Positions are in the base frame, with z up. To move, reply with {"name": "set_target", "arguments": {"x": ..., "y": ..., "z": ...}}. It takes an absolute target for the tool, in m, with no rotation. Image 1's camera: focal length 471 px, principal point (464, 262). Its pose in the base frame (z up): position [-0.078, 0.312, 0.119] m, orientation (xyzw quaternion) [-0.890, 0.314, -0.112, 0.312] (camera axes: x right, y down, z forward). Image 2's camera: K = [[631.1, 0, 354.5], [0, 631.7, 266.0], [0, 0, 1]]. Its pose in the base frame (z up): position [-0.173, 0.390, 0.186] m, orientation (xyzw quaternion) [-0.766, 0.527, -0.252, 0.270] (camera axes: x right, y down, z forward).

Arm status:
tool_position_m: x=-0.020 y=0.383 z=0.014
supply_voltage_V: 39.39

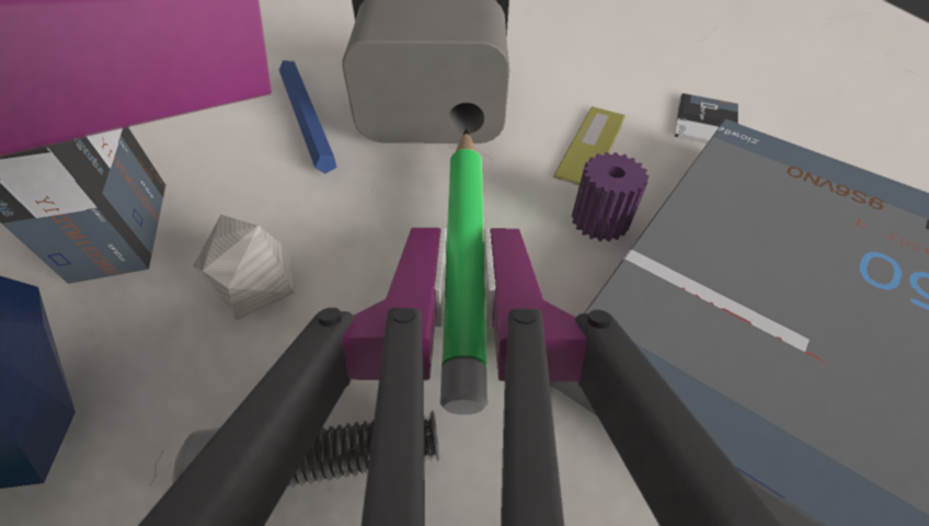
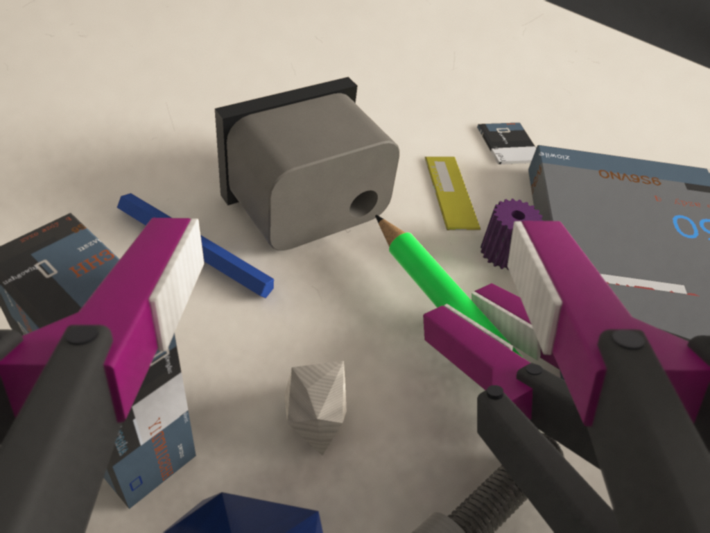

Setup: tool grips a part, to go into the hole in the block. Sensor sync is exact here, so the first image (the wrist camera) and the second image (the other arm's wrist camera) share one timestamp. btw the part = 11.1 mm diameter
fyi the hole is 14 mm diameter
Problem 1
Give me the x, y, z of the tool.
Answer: x=-0.020 y=0.383 z=0.014
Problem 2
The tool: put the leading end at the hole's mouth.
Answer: {"name": "set_target", "arguments": {"x": -0.014, "y": 0.390, "z": 0.013}}
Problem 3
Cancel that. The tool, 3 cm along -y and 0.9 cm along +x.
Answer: {"name": "set_target", "arguments": {"x": -0.011, "y": 0.353, "z": 0.014}}
